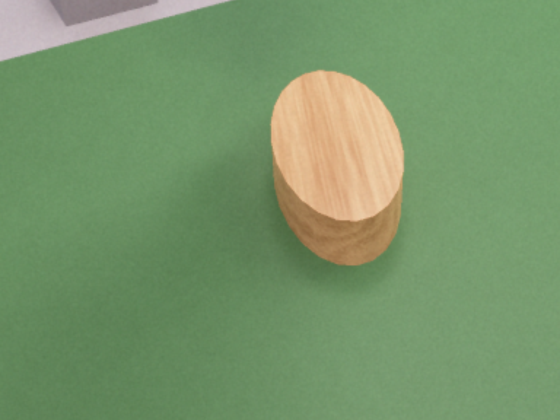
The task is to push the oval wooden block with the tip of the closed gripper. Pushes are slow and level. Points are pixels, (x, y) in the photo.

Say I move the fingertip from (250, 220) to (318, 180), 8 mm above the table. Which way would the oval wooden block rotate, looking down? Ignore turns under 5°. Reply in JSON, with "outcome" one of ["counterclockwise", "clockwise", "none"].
{"outcome": "none"}
